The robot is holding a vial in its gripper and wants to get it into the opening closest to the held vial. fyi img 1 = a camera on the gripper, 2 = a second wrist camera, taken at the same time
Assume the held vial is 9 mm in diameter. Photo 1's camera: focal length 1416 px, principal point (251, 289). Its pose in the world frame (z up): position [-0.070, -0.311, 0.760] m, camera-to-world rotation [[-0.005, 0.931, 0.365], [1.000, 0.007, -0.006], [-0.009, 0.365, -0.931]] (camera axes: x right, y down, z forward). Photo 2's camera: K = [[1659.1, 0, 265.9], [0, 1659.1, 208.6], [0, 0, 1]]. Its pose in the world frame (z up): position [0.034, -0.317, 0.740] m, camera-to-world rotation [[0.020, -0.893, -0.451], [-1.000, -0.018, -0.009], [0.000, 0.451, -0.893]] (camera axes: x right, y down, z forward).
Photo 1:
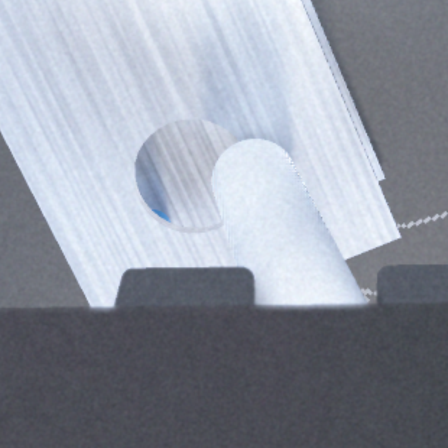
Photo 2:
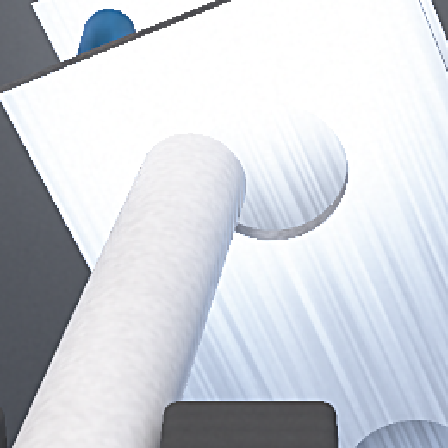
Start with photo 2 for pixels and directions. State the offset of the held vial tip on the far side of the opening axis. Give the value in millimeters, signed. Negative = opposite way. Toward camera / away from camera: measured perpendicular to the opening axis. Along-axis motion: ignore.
0.4

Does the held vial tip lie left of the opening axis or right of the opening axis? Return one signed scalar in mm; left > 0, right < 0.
6.4

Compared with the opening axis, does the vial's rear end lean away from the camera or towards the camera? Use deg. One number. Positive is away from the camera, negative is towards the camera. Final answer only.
1

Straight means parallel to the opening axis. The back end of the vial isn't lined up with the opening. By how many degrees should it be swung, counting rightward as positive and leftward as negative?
+7°
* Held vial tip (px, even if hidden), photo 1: (253, 177)
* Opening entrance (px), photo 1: (192, 177)
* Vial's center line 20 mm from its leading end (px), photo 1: (278, 238)
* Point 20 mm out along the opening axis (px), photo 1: (182, 239)
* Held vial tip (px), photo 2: (194, 177)
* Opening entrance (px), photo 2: (272, 173)
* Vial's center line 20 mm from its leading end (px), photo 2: (149, 296)
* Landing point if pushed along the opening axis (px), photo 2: (195, 174)
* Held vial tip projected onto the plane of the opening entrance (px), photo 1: (253, 175)
